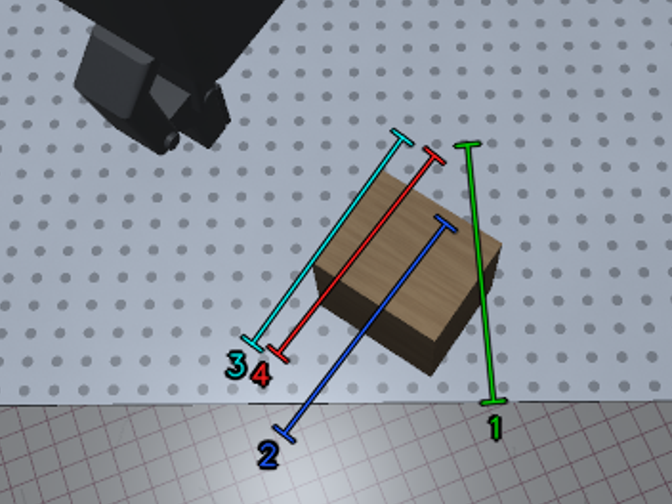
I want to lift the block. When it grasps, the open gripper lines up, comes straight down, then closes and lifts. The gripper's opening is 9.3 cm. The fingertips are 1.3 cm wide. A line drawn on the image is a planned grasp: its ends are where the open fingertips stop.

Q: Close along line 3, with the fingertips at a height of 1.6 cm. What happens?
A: A finger catches its edge, and pushes it aside.
